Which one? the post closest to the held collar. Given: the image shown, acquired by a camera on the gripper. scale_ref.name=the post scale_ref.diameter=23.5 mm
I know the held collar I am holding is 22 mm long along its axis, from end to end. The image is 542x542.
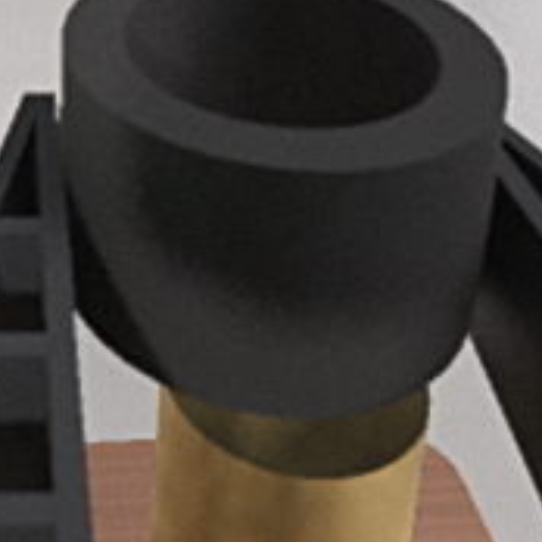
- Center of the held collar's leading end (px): (258, 262)
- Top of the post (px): (293, 370)
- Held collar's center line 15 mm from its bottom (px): (271, 114)
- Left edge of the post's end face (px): (162, 344)
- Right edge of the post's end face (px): (430, 397)
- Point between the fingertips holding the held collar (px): (241, 158)
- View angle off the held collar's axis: 52°
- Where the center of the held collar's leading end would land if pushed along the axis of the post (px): (249, 361)
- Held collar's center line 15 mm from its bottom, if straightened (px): (271, 114)

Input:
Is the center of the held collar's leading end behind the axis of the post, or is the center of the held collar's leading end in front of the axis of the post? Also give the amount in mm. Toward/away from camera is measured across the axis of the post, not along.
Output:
0.0 mm

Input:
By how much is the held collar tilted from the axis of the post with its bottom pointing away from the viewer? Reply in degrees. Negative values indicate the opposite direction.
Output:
0

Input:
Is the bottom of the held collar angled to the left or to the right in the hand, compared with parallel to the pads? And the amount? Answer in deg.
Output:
0°

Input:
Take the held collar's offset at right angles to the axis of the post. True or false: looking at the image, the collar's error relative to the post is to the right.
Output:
False

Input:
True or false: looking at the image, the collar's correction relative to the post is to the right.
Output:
True
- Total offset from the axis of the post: 3.8 mm
